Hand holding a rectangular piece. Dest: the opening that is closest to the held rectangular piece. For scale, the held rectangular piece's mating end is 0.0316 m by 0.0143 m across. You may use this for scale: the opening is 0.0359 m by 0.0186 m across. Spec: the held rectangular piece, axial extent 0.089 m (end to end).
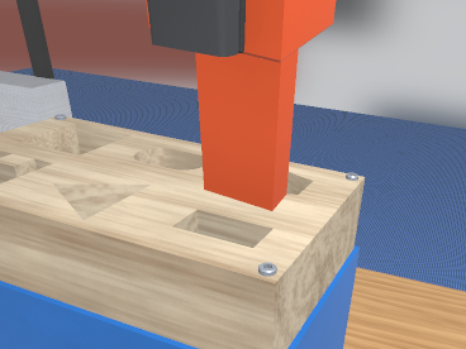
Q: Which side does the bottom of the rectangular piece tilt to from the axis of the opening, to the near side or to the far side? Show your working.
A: If it were straight, the rectangular piece would be seen about 67° from end-on
It's seen about 57° from end-on
Its back end leans 67 - 57 = 10° to the near side, so its bottom points to the far side
So: far side
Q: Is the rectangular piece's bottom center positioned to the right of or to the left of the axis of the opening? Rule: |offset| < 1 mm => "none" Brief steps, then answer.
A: Bottom at [245, 192], opening at [223, 227]
Gap along the axis ≈ 8.2 mm
Pushed straight in, it lands at [245, 210]
Its miss has a component of 22.3 px right
Scale that way ≈ 2.42 px/mm
Offset = 22.3 / 2.42 = 9.2 mm
So: right
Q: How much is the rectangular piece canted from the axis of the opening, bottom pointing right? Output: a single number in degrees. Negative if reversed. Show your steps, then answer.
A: Bottom at [245, 192]
50 mm back along its center line: [246, 67]
If it were straight, that would be at [246, 60]
The difference has a component of 0.1 px right
At about 2.85 px/mm, that's 0.1 / 2.85 = 0.0 mm
Its back end leans asin(0.0 / 50) = 0° that way
So: 0
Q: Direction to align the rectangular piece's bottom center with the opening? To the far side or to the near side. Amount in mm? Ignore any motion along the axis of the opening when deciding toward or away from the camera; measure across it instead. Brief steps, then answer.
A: Bottom at [245, 192], opening at [223, 227]
Gap along the axis ≈ 8.2 mm
Pushed straight in, it lands at [245, 210]
Its miss has a component of 17.6 px to the far side
Scale that way ≈ 1.06 px/mm
Offset = 17.6 / 1.06 = 16.6 mm
So: near side, 16.6 mm
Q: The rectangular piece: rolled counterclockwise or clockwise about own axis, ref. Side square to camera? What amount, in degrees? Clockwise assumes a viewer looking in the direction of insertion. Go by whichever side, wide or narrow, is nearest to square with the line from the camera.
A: clockwise, 27°
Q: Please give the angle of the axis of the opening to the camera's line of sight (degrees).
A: 63°
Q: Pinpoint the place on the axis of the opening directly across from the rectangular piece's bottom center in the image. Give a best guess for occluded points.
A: [222, 208]
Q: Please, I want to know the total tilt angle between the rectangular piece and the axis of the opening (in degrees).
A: 10°
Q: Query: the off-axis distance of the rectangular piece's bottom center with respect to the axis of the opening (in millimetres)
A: 19.1 mm
